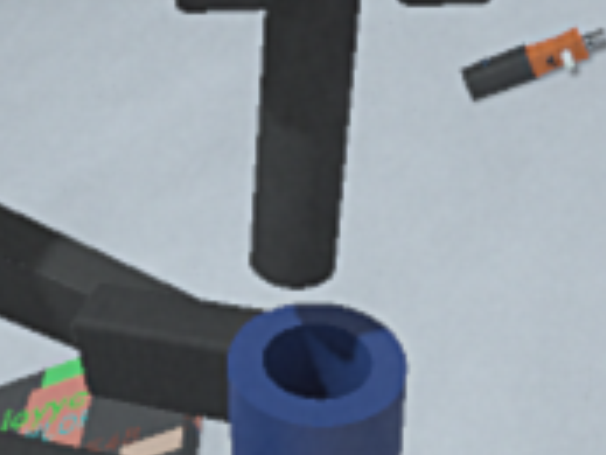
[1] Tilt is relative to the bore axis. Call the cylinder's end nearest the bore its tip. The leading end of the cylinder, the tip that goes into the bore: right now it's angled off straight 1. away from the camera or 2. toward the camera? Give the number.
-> 2
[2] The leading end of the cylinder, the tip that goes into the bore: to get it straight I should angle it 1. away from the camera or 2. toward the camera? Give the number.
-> 1
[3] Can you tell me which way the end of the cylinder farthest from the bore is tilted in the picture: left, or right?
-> Right
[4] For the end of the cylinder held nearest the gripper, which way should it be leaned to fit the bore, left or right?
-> left
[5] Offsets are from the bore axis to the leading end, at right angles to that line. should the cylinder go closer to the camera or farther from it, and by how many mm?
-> closer to the camera, 6 mm
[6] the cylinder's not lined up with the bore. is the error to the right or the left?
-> to the left
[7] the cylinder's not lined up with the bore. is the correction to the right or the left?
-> to the right
